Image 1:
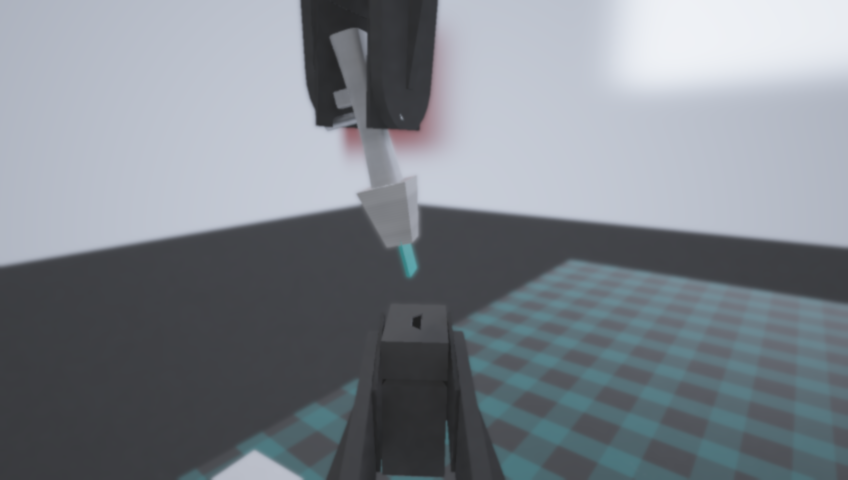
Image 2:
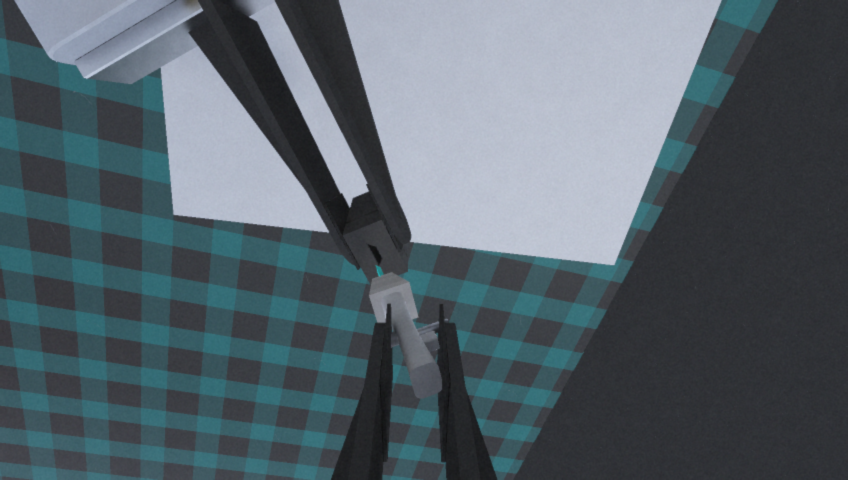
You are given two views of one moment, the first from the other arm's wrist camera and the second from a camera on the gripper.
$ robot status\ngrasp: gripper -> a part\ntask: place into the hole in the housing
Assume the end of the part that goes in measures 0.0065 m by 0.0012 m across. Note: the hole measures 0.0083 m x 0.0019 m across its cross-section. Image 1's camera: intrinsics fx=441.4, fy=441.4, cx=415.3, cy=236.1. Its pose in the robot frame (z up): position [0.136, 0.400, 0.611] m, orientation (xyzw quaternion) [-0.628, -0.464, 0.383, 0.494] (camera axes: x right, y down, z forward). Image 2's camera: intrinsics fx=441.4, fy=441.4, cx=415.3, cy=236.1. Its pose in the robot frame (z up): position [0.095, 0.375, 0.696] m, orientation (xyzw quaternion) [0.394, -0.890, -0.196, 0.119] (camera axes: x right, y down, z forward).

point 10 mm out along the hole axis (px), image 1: (417, 278)
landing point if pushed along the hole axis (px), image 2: (381, 255)
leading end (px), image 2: (379, 273)
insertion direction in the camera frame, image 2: [-0.03, -0.46, 0.89]

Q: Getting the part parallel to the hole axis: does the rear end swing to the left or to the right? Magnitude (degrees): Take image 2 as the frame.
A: left, 13°
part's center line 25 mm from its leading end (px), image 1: (381, 161)
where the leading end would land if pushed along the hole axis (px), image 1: (411, 318)
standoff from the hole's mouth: 10.7 mm
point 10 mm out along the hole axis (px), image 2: (374, 270)
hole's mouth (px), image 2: (376, 254)

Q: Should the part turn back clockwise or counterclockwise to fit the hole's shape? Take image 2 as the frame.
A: counterclockwise

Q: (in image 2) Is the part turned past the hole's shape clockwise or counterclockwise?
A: clockwise
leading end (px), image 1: (411, 273)
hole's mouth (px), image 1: (416, 321)

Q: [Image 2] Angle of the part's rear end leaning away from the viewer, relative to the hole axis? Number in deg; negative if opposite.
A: -8

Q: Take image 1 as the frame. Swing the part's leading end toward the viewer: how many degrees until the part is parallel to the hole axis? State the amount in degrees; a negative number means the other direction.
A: 0
